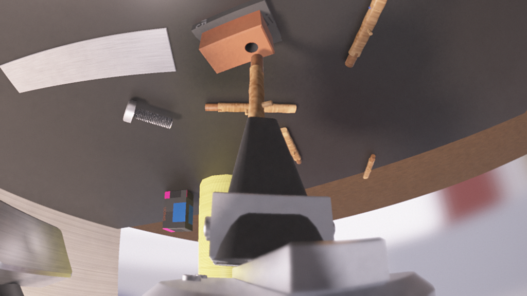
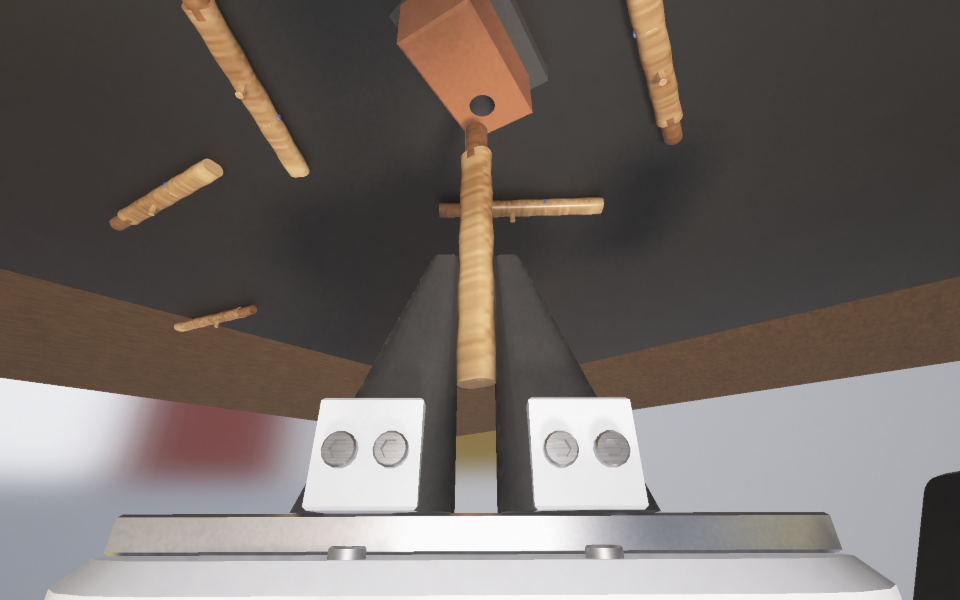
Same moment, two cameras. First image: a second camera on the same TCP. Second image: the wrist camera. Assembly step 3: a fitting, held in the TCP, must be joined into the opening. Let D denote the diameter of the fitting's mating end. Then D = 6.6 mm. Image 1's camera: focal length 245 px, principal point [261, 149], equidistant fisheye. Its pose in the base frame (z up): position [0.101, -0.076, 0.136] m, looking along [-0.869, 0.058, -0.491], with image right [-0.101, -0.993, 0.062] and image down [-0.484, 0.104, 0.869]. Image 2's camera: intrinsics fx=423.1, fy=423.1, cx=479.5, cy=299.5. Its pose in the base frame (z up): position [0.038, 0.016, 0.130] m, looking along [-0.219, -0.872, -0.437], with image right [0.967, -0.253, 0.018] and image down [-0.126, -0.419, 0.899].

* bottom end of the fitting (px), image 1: [257, 58]
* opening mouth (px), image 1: [251, 47]
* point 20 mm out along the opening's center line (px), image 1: [252, 71]
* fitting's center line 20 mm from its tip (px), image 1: [256, 83]
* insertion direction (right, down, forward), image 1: [-0.06, -0.87, 0.49]
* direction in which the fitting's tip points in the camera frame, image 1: [0.00, -0.87, 0.49]
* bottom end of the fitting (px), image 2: [476, 130]
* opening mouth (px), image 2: [482, 106]
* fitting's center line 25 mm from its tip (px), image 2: [476, 194]
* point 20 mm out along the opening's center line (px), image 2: [483, 156]
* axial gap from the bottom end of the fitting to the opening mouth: 6.7 mm
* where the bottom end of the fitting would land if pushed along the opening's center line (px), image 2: [476, 114]
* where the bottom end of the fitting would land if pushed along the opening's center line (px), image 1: [256, 50]
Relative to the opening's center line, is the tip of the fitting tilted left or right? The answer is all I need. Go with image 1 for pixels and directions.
right
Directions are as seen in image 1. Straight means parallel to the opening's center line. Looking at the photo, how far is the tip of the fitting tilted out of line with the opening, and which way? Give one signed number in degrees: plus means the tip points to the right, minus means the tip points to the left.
3.4°
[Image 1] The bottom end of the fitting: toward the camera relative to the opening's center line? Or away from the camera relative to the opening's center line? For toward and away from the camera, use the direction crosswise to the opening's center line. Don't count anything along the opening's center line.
away
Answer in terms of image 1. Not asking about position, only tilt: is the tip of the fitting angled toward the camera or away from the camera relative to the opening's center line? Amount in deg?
toward, 0.2°
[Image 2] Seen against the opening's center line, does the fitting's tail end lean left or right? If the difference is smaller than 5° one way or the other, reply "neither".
neither
